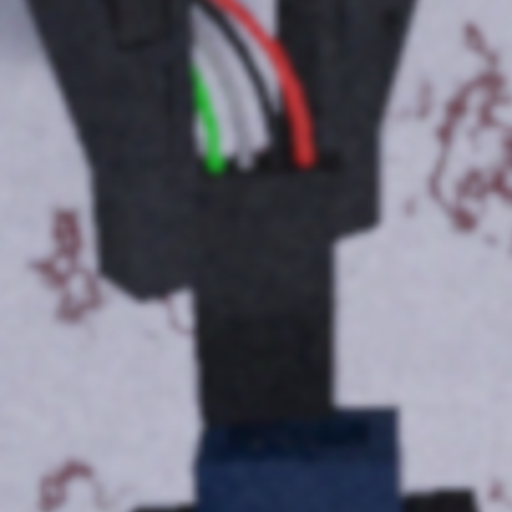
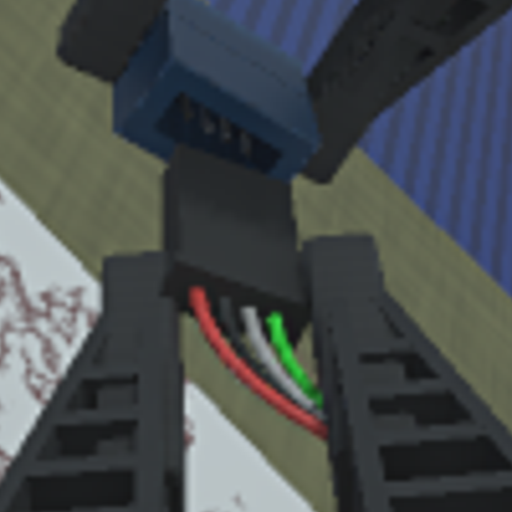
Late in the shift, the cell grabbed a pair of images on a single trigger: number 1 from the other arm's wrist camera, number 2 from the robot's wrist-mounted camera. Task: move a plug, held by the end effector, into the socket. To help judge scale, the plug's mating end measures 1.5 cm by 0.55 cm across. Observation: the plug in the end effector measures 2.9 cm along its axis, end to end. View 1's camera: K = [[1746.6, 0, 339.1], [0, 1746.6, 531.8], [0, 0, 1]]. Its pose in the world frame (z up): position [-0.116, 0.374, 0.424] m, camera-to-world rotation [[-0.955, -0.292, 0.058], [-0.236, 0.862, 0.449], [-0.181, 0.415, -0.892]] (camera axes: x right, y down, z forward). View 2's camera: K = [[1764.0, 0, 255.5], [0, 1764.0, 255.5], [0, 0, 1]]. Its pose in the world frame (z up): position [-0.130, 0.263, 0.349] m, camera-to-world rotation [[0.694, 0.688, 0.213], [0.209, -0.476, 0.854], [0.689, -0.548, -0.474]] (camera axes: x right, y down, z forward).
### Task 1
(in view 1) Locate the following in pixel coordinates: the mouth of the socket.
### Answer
(297, 433)
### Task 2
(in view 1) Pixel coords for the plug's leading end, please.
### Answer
(266, 411)
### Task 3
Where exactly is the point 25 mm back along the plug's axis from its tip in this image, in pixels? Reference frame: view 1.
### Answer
(261, 199)
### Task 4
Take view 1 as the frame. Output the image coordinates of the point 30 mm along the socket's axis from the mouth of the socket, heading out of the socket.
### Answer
(280, 172)
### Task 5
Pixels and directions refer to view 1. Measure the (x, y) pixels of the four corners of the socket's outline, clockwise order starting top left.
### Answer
(229, 419), (370, 417), (368, 446), (223, 448)
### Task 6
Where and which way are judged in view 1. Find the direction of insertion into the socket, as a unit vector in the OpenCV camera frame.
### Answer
[0.04, 0.83, 0.56]
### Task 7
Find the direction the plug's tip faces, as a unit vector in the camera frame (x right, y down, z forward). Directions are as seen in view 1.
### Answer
[0.00, 0.82, 0.57]
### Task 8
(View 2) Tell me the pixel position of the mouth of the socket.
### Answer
(218, 141)
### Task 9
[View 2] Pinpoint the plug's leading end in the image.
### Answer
(225, 180)
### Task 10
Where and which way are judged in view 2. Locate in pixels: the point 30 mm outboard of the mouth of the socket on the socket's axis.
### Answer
(238, 275)
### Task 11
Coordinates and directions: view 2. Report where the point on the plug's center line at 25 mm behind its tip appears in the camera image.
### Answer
(234, 288)
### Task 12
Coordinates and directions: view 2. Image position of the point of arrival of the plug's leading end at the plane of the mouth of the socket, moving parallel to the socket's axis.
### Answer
(225, 178)
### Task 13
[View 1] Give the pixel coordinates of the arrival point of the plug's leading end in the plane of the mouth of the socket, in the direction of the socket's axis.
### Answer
(266, 415)
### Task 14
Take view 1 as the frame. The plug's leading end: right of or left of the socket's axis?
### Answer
left
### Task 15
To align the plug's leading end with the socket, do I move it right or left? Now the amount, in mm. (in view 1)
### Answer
right, 3.3 mm
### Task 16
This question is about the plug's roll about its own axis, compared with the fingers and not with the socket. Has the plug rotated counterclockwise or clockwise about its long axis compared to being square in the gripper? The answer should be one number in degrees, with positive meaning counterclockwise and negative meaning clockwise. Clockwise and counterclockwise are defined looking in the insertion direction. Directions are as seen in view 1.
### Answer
-28.1
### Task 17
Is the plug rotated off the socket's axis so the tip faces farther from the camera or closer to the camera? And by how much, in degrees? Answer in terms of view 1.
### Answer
farther, 0.5°
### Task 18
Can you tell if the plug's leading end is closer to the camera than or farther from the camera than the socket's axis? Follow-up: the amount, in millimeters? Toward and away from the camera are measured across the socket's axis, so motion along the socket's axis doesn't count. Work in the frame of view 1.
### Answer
farther, 4.2 mm
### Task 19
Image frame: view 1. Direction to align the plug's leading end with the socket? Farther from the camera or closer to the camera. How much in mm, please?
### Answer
closer, 4.2 mm
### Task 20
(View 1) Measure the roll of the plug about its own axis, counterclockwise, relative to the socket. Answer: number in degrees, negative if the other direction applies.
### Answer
+11.7
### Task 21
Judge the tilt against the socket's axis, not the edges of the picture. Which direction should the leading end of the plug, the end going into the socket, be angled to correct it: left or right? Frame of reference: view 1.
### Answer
right
